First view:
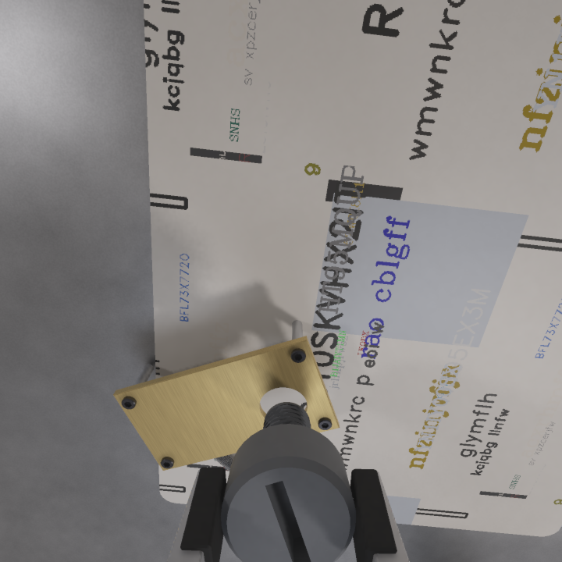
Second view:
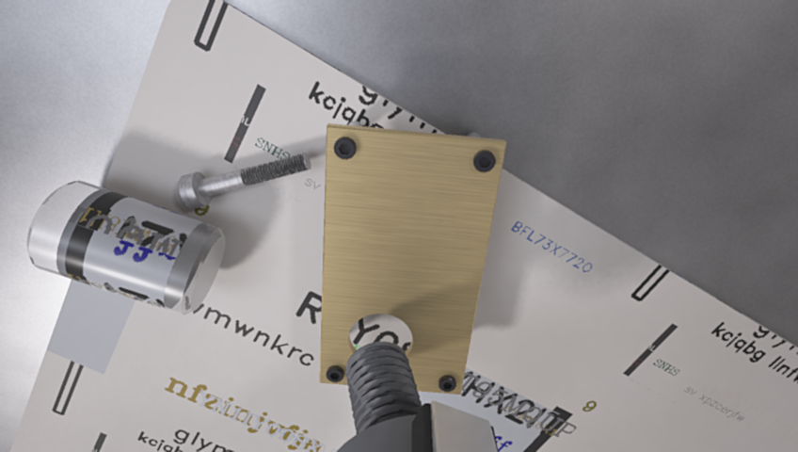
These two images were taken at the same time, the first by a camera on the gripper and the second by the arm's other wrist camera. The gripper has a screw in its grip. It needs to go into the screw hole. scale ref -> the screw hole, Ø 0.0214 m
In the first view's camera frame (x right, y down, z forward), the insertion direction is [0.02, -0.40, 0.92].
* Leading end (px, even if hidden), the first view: [286, 422]
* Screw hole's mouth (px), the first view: [283, 406]
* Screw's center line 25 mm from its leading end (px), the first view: [287, 459]
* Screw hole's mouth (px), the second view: [380, 340]
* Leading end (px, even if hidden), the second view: [376, 363]
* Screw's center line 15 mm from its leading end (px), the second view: [385, 402]
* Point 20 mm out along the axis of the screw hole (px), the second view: [376, 383]
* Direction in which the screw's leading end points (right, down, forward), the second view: [-0.22, -0.49, 0.84]
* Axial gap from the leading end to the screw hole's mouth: 9.4 mm
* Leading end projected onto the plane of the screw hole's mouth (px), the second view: [378, 344]
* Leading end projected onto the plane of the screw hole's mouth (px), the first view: [287, 407]
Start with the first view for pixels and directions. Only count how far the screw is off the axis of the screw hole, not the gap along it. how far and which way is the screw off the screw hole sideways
1.6 mm right
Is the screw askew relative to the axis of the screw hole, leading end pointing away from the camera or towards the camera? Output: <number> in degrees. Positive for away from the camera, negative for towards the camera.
15
